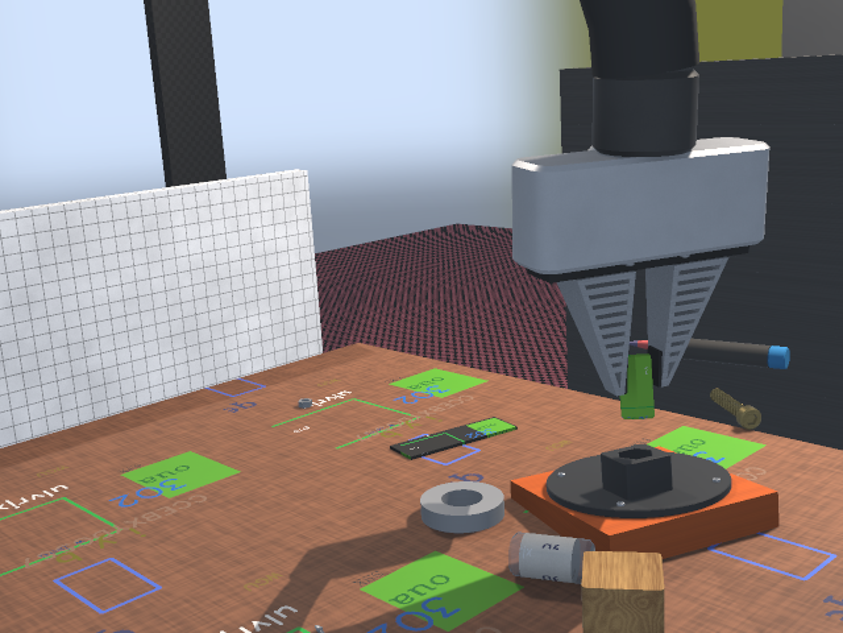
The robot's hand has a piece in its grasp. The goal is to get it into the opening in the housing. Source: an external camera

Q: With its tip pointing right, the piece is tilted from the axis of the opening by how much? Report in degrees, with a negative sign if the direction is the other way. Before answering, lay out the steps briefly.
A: Tip at [637, 418]
30 mm back along its center line: [634, 363]
If it were straight, that would be at [634, 365]
The difference has a component of 0.3 px left
At about 1.87 px/mm, that's 0.3 / 1.87 = 0.2 mm
Its tail end leans asin(0.2 / 30) = 0° that way
Final answer: 0
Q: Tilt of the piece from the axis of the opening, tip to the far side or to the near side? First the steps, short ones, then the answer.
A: If it were straight, the piece would be seen about 74° from end-on
It's seen about 87° from end-on
Its tail end leans 87 - 74 = 13° to the far side, so its tip points to the near side
Final answer: near side
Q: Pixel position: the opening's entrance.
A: [635, 453]
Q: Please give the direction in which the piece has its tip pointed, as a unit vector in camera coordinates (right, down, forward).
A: [0.05, 1.00, -0.04]
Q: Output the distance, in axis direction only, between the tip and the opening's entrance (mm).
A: 21.0
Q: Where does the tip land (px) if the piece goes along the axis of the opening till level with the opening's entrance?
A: [640, 455]
